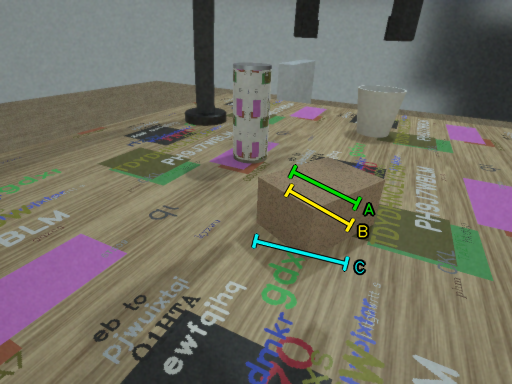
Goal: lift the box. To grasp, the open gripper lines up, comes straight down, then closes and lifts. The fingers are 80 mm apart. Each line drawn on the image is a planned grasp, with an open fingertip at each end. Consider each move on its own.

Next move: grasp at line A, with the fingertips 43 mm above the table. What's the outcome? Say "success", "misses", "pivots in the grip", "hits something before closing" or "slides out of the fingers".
success

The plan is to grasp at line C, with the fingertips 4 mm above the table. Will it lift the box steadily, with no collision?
No
